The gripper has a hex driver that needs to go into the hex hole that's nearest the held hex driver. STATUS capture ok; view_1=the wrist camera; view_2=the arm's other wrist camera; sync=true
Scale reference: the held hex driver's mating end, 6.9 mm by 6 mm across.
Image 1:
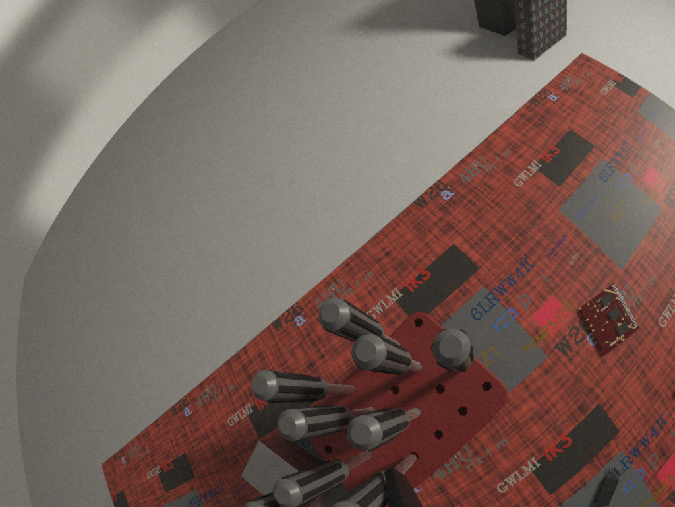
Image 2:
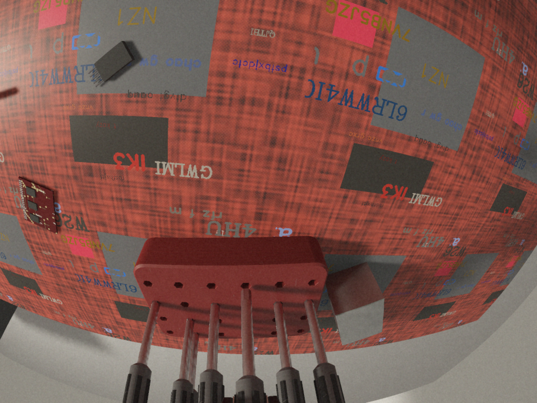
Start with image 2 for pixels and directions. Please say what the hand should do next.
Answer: It's lined up and straight, so slide it straight in.
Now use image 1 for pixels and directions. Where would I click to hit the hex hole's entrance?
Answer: [413, 456]
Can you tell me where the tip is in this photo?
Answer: [412, 457]
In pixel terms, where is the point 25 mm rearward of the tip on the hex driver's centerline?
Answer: [404, 465]
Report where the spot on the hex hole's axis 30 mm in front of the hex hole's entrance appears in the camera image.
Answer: [404, 466]
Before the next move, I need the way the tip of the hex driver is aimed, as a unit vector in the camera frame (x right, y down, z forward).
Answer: [0.41, 0.38, 0.83]
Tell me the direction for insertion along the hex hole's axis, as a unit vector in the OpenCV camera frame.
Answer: [0.41, 0.38, 0.83]
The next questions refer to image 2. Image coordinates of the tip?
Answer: [246, 290]
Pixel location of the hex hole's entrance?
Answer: [245, 286]
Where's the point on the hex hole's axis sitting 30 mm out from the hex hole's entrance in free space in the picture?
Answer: [247, 322]
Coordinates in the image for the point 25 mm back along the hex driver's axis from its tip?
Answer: [246, 321]
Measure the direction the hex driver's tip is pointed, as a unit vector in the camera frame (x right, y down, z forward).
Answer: [-0.08, -0.52, 0.85]
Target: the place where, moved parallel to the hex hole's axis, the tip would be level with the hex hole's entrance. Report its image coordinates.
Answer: [245, 286]
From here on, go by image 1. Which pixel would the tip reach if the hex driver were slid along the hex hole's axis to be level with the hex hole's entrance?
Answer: [413, 456]
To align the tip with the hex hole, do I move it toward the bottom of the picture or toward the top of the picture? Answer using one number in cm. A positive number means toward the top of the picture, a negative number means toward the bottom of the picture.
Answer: 0.00
